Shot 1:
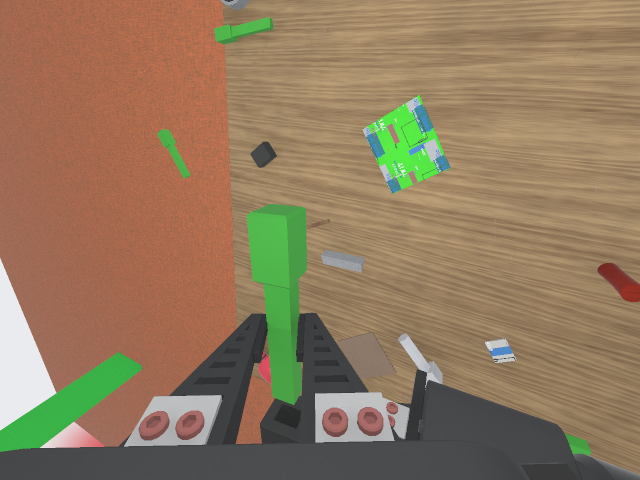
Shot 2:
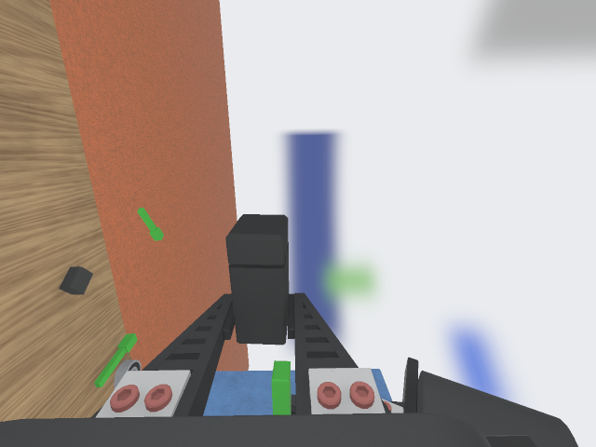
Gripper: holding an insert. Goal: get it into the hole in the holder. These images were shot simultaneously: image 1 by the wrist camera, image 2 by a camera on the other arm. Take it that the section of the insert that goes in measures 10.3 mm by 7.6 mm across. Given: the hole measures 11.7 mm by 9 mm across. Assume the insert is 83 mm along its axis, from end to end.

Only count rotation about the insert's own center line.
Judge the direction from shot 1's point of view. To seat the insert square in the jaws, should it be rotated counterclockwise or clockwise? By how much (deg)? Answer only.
23° counterclockwise

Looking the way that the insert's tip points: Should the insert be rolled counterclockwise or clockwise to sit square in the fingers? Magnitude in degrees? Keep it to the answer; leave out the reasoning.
23° counterclockwise

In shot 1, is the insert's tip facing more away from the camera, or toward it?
away
